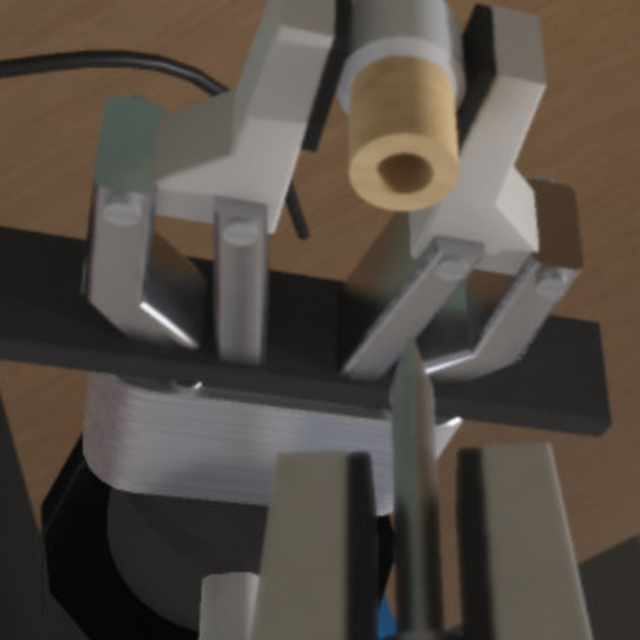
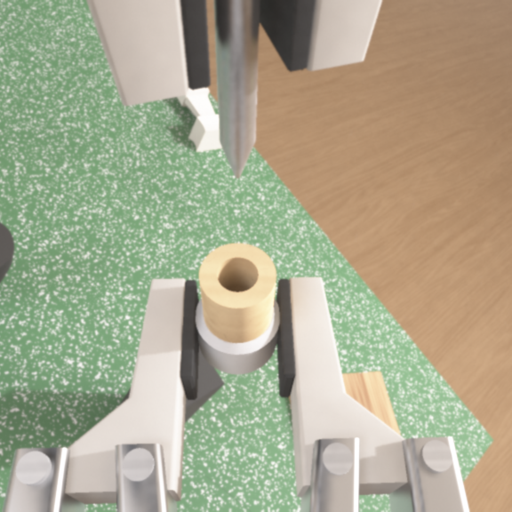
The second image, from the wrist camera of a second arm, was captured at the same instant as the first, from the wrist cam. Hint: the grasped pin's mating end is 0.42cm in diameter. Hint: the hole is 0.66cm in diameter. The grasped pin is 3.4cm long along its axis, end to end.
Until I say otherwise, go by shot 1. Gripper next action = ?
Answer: It's lined up and straight, so guide it straight in.
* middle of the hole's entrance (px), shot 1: [404, 174]
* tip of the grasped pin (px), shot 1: [410, 338]
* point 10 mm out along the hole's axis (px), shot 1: [406, 242]
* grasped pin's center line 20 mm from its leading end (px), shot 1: [416, 516]
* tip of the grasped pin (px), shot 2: [237, 176]
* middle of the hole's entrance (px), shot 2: [237, 274]
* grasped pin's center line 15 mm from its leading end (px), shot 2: [237, 74]
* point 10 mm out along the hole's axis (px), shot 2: [237, 237]
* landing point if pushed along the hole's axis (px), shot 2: [237, 274]
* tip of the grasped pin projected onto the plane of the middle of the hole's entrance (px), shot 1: [404, 174]

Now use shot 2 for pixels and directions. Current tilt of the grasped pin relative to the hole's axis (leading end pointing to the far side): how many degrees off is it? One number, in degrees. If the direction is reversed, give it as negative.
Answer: 0
